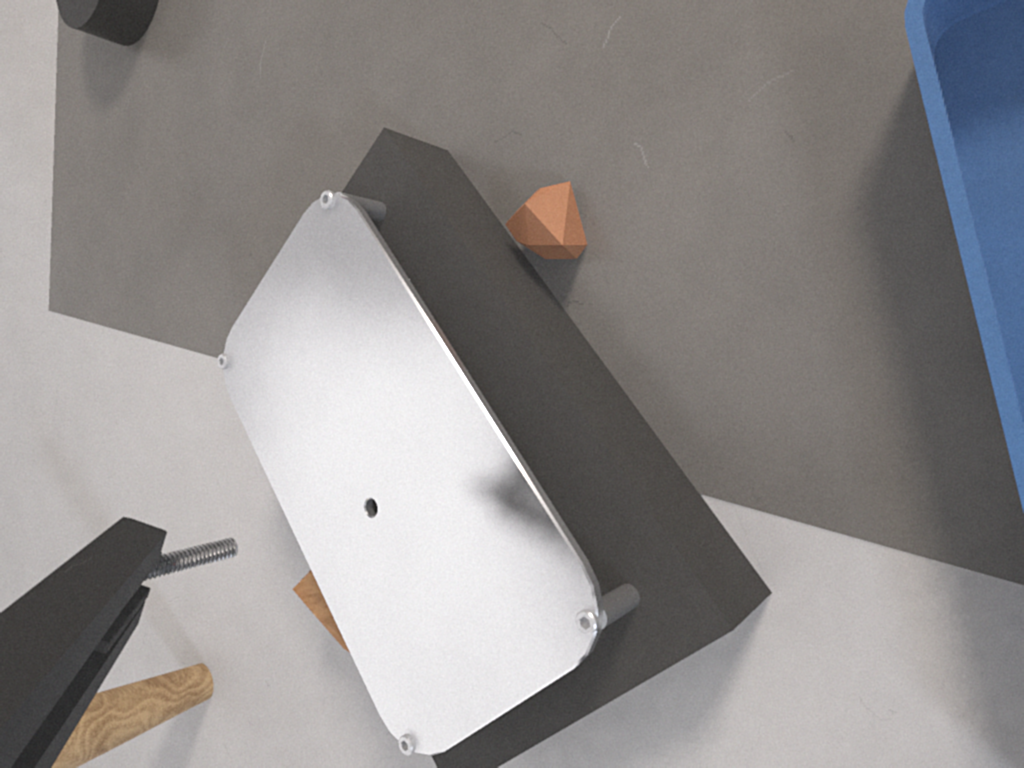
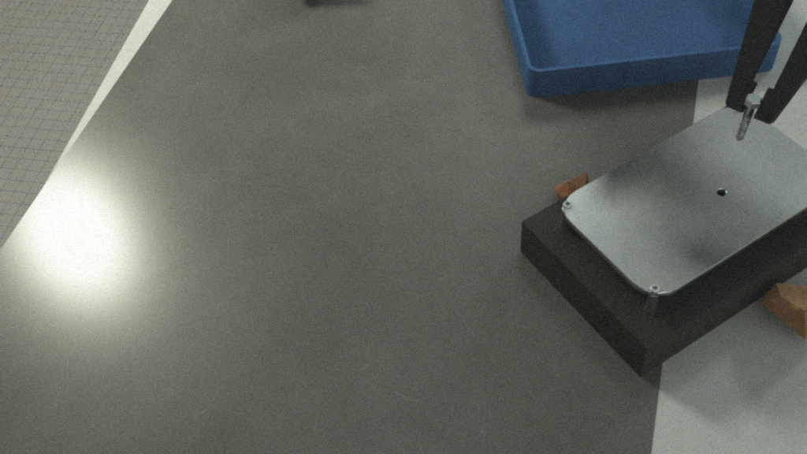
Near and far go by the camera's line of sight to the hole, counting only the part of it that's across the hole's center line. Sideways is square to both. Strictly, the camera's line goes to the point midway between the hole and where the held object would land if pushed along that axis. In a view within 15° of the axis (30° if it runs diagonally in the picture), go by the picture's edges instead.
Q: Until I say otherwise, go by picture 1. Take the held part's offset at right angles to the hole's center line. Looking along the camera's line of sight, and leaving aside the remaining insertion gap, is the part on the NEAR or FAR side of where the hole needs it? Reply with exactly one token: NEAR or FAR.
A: NEAR
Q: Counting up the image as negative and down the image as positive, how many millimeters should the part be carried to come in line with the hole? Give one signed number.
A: -1.3 mm
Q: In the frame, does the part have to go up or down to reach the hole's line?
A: It has to go up in the frame.
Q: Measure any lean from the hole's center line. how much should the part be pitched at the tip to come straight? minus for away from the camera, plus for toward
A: -4°
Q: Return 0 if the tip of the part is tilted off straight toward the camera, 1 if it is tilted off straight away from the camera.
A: 0
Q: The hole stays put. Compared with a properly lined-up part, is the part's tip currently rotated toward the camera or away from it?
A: The tip is rotated 4° toward the camera.
